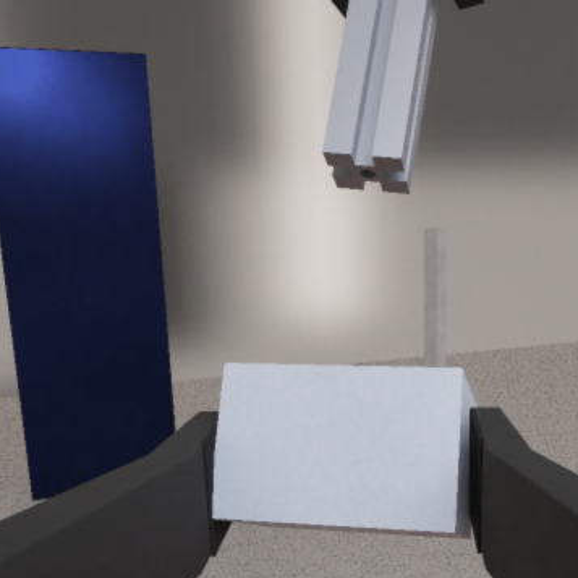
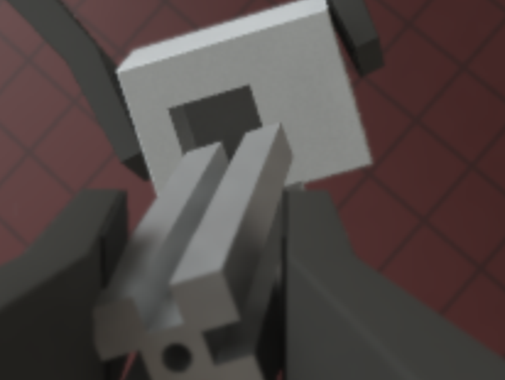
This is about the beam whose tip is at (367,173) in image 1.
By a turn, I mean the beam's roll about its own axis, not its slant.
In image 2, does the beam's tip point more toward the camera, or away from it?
Away

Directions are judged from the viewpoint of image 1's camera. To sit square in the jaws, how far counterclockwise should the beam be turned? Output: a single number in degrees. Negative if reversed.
20

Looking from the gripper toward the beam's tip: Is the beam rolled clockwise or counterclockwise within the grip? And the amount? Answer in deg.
20 degrees counterclockwise
